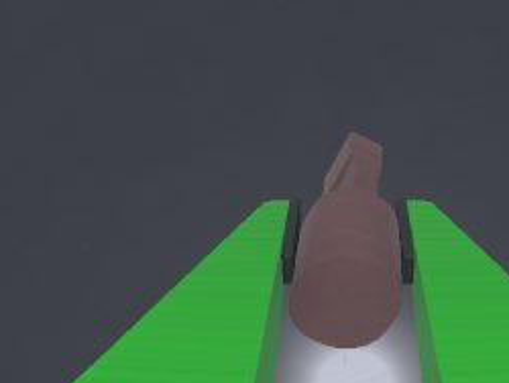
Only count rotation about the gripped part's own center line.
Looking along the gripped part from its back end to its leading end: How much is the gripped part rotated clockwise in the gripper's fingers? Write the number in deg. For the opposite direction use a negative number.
26
